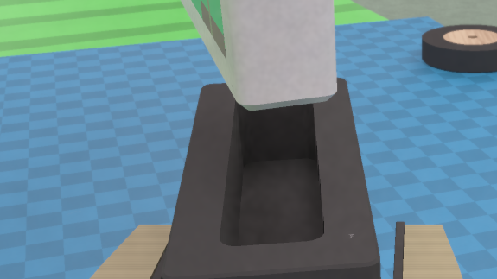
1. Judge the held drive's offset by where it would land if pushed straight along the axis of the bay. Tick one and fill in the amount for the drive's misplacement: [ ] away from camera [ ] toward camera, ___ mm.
Away from camera, 1.0 mm

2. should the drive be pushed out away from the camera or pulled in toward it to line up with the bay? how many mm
pulled in toward the camera, 1.0 mm

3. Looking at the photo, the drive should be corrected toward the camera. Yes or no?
Yes

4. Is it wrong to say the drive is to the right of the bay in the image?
Yes

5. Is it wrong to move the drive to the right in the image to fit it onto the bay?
No

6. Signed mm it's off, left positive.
2.2 mm
